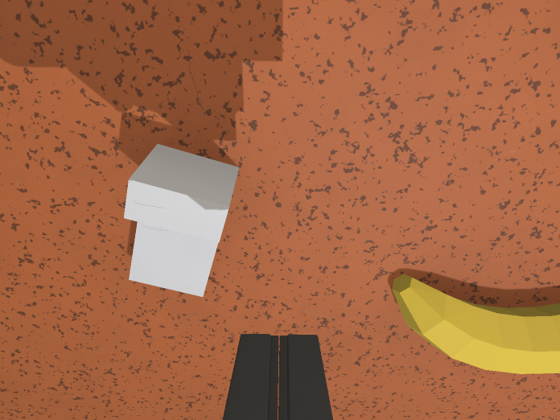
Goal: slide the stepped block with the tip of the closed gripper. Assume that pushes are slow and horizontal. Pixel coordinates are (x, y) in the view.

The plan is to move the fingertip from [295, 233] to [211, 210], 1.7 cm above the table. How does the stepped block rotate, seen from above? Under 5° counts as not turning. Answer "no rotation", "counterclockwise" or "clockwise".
counterclockwise
